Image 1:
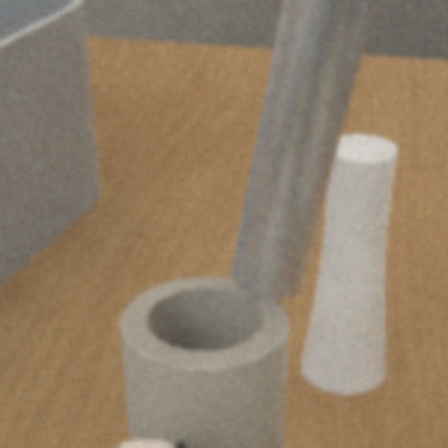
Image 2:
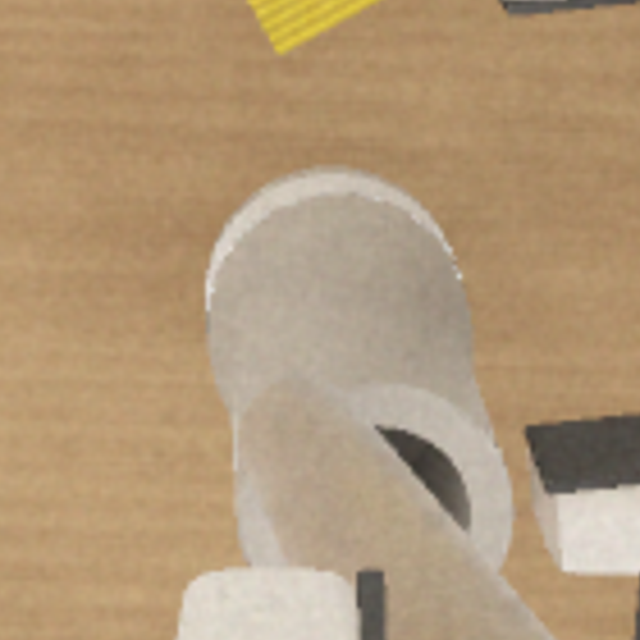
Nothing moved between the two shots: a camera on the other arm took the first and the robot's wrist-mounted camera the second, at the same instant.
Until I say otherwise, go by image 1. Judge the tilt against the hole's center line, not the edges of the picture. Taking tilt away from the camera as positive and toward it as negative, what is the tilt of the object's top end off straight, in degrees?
-4°
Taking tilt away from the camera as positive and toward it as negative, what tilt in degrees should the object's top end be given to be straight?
+4°
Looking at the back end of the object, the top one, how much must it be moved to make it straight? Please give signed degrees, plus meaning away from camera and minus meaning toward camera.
+4°
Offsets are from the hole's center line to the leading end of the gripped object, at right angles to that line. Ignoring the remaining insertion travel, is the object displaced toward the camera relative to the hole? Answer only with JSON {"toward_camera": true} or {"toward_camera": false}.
{"toward_camera": false}
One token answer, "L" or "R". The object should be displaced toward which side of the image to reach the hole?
L
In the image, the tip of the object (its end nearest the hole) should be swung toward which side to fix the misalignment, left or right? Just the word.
right
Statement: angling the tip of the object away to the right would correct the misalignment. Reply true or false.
true
